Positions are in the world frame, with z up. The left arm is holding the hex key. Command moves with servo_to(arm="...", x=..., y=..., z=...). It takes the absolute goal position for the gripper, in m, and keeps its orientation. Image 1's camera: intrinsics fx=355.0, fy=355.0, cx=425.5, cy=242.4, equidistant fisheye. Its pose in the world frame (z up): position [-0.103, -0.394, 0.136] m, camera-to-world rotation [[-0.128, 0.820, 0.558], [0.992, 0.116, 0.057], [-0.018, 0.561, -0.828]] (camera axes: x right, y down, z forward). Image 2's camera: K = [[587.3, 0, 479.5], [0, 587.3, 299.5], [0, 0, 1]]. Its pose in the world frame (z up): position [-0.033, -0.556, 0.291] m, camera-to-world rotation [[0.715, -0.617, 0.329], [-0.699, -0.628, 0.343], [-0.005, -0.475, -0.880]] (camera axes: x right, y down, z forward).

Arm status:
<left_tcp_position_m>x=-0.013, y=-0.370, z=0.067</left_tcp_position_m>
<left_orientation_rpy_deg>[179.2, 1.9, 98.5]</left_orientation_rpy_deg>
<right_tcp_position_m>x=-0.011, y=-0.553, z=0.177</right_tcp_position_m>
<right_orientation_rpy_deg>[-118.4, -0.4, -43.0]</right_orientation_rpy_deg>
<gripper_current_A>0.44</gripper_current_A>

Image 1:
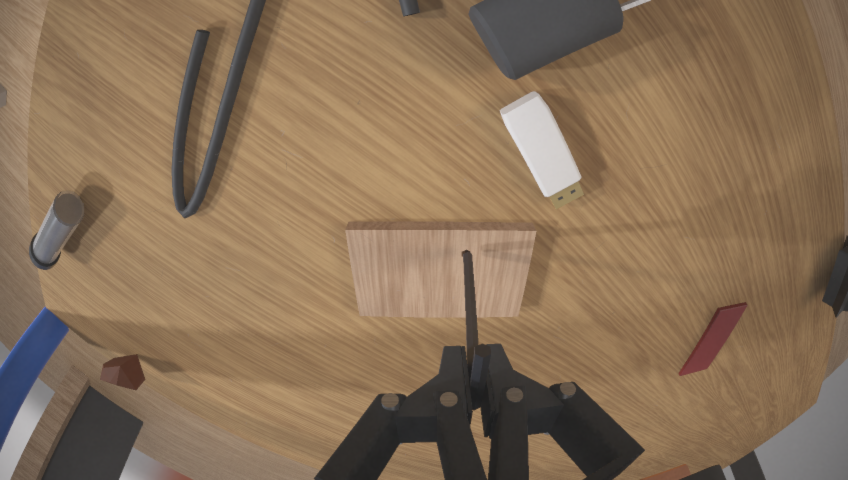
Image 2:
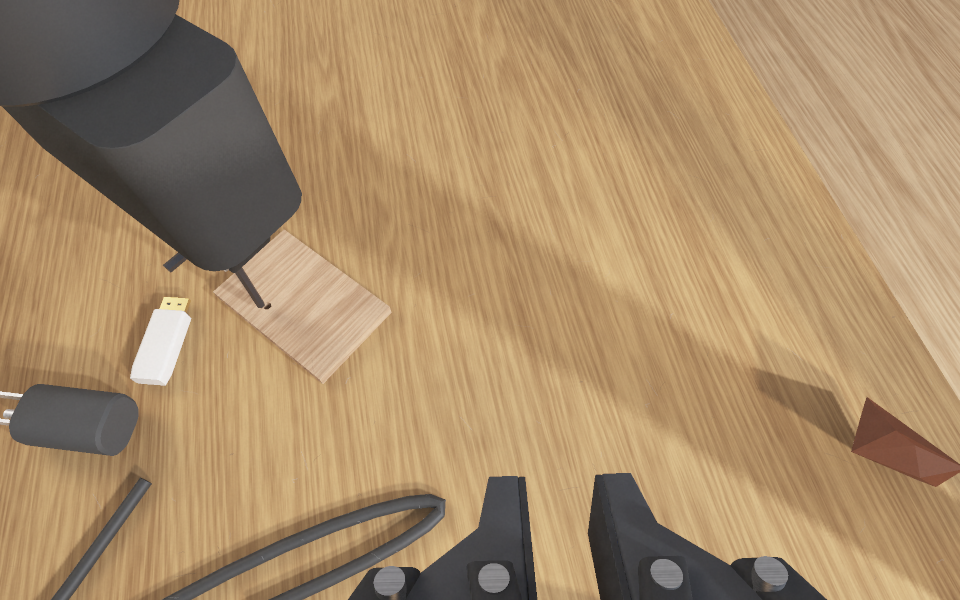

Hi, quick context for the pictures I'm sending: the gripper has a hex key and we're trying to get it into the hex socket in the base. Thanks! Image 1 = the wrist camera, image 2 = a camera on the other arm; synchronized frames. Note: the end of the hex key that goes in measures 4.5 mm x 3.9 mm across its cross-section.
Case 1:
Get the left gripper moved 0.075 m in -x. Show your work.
Now at x=-0.013, y=-0.370, z=0.067
Move by x=-0.075, y=0.000, z=0.000
x: -0.013 - 0.075 = -0.088
y: -0.370 + 0.000 = -0.370
z: 0.067 + 0.000 = 0.067
Answer: servo_to(arm="left", x=-0.088, y=-0.370, z=0.067)
